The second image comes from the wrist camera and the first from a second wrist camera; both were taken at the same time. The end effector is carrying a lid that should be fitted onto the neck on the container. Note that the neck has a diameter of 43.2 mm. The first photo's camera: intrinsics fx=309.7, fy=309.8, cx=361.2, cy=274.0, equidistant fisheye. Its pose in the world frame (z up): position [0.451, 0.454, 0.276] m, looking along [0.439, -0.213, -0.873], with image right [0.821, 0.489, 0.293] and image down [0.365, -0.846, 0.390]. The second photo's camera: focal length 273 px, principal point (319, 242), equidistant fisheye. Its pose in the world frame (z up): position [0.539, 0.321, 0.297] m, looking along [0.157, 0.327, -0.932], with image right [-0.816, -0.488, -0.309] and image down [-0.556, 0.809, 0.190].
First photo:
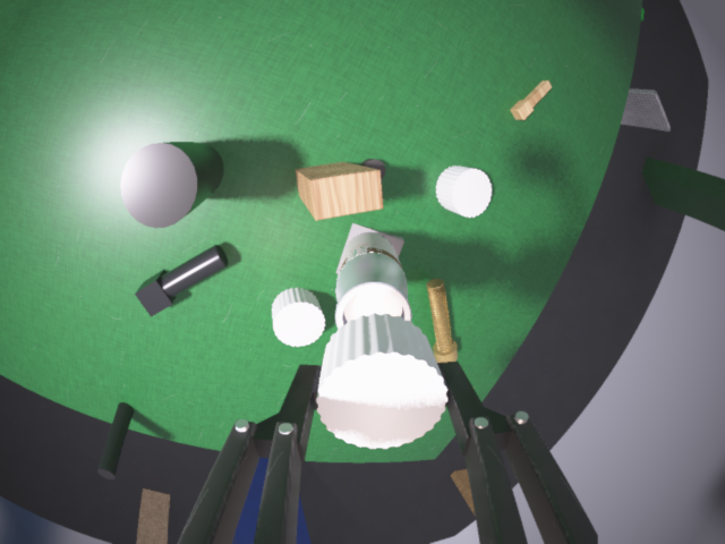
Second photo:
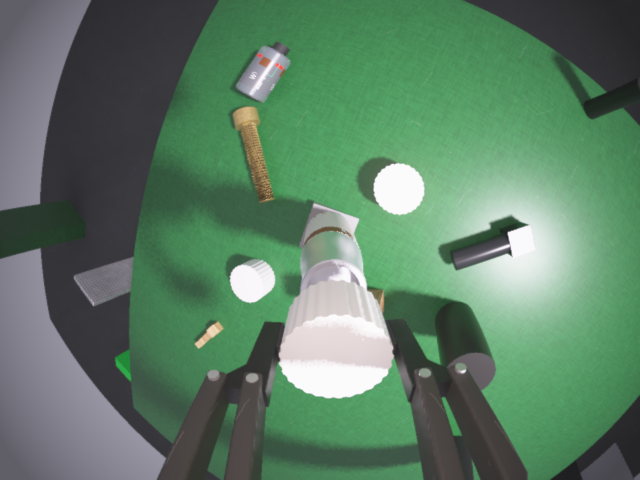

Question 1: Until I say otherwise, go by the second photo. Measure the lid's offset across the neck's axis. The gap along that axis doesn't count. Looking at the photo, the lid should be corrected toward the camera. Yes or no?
No
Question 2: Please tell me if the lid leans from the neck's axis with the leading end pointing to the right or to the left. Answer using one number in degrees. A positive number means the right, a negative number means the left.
1
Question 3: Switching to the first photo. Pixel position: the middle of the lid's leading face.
(378, 361)
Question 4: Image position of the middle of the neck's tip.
(373, 318)
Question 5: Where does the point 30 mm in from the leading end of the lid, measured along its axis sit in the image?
(382, 405)
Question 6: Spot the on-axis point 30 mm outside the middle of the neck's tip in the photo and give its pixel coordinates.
(375, 346)
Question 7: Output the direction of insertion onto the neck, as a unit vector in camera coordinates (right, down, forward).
[0.01, -0.31, 0.95]
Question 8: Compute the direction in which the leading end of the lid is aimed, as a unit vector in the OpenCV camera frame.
[-0.01, -0.31, 0.95]
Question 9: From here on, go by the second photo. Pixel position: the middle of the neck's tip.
(333, 290)
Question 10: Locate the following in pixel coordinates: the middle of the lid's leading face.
(334, 321)
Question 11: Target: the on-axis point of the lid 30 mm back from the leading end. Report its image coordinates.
(336, 360)
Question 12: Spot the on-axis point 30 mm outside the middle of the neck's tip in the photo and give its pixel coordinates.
(336, 316)
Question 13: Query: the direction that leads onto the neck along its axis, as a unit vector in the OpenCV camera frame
[0.01, -0.31, 0.95]
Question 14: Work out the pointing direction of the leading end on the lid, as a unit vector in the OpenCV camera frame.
[0.03, -0.30, 0.95]
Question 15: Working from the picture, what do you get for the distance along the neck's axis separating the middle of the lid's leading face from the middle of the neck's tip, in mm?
38.8 mm
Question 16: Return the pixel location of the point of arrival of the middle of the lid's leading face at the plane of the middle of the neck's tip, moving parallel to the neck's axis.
(332, 287)
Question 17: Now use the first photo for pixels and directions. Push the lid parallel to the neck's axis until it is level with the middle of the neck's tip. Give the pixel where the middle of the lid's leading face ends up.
(375, 323)
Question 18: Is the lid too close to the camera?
No.
